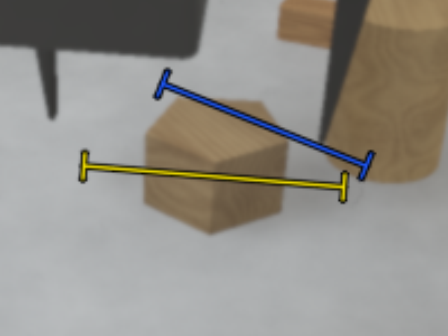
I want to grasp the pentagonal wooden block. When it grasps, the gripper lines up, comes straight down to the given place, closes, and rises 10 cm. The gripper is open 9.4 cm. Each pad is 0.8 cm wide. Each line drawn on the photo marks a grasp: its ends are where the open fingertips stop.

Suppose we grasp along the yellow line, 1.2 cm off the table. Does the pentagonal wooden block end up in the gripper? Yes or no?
Yes
